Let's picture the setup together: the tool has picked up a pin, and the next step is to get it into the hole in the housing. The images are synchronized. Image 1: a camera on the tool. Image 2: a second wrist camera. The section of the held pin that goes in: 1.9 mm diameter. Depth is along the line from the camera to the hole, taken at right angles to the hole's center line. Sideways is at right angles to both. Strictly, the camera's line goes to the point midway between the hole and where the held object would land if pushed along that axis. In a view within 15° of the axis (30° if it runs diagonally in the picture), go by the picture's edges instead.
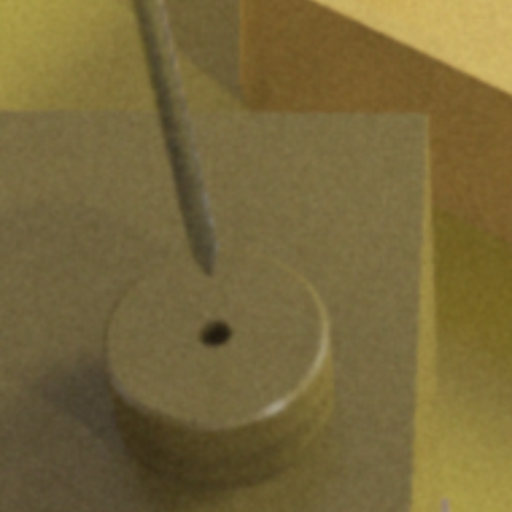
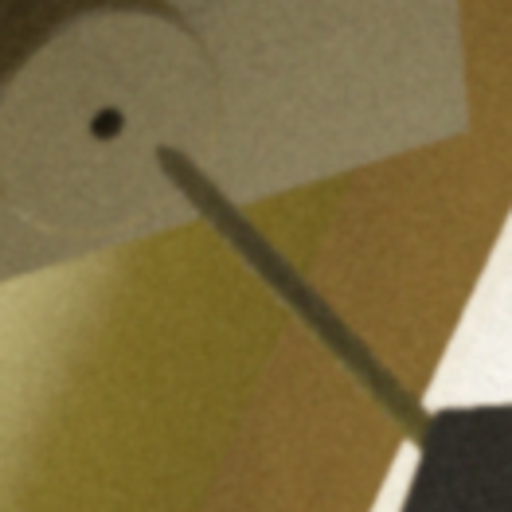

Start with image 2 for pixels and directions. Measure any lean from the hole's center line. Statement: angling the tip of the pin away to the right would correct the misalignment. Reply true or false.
true
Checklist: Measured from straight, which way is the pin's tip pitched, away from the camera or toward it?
The tip is pitched 2° away from the camera.
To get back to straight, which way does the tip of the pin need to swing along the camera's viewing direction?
Toward the camera
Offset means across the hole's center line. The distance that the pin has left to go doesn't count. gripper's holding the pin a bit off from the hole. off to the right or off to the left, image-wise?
to the right
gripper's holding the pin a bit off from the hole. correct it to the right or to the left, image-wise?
to the left
